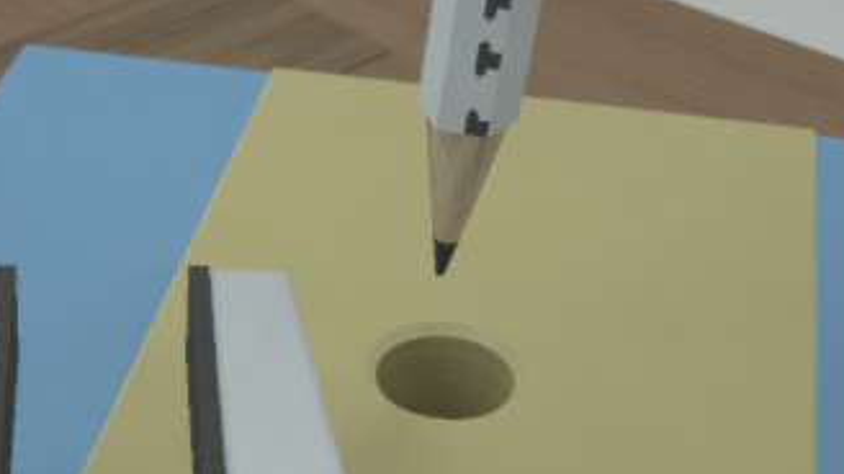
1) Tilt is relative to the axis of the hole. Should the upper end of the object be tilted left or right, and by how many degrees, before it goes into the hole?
Left, 4 degrees

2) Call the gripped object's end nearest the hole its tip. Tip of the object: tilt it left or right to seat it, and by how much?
Right by 4°

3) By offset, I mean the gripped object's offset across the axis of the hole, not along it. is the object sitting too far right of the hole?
no

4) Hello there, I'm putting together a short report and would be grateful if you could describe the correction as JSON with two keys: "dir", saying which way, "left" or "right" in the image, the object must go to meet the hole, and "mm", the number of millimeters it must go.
{"dir": "right", "mm": 1}

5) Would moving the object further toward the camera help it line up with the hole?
No

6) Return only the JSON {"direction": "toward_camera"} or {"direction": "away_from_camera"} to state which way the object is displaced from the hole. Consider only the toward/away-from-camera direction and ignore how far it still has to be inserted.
{"direction": "toward_camera"}
